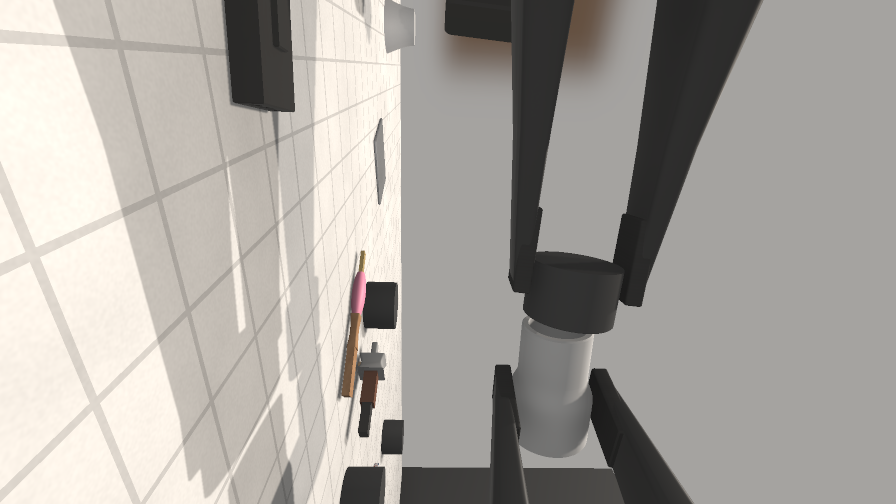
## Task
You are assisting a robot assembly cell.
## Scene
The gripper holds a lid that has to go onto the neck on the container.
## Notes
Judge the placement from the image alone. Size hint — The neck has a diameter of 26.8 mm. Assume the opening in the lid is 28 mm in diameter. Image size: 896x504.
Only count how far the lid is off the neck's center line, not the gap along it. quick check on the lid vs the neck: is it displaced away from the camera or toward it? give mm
toward the camera, 1.9 mm
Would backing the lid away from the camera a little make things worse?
No
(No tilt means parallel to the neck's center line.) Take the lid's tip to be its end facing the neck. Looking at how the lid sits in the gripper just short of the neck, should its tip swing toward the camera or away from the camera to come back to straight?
Its tip should swing 4° away from the camera.
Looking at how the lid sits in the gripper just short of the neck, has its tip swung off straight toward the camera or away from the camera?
Its tip has swung 4° toward the camera.
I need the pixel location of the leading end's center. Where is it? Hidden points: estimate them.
(566, 315)
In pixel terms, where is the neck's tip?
(557, 325)
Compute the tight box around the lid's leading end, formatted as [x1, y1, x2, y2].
[522, 300, 613, 334]
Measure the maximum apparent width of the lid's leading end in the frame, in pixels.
92 px
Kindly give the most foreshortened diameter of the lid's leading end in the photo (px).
29 px
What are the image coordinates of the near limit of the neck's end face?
(555, 340)
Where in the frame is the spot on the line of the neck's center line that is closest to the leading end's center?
(559, 312)
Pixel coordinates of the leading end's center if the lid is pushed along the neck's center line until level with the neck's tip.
(565, 328)
